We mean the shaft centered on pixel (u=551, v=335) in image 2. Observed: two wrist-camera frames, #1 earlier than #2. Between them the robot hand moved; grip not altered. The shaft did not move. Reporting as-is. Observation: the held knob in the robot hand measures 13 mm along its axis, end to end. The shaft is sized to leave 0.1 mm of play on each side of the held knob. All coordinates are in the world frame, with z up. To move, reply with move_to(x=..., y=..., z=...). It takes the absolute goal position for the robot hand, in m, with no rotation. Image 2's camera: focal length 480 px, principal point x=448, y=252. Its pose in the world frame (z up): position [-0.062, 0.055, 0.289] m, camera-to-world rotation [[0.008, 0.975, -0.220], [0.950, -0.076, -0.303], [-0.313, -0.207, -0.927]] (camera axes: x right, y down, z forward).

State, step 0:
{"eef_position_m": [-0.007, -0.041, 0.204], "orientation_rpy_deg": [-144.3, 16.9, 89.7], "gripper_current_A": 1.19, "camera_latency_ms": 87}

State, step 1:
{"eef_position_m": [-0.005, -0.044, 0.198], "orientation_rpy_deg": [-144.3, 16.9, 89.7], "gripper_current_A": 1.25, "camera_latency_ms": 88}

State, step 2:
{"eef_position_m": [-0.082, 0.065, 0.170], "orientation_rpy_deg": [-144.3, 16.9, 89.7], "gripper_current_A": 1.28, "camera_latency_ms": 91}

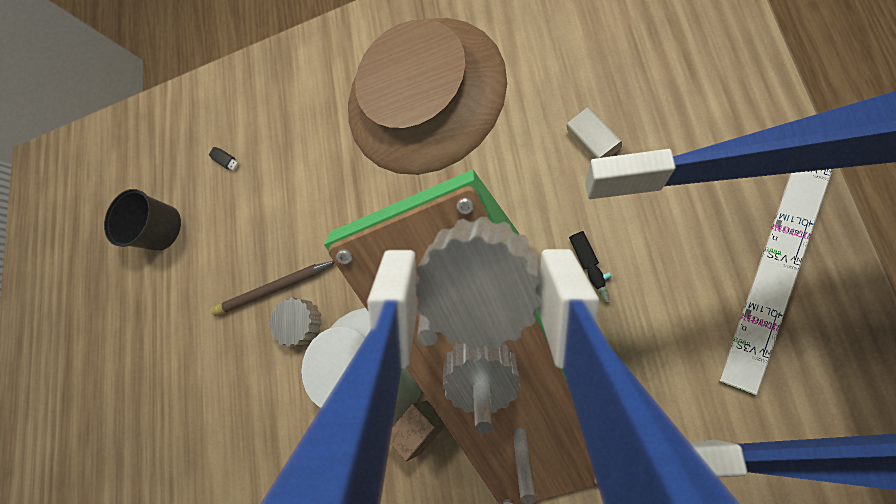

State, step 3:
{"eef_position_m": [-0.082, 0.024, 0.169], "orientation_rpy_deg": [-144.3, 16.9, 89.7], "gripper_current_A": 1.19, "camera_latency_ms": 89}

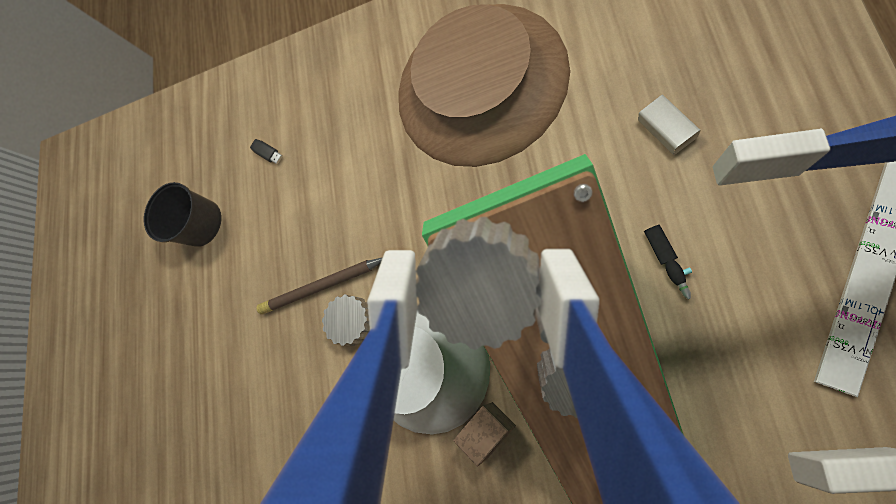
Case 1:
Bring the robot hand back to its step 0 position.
move_to(x=-0.007, y=-0.041, z=0.204)
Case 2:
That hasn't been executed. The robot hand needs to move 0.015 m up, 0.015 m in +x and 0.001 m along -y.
move_to(x=-0.067, y=0.023, z=0.184)
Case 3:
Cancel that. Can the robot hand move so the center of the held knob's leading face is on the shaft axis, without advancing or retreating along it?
move_to(x=-0.063, y=0.040, z=0.146)
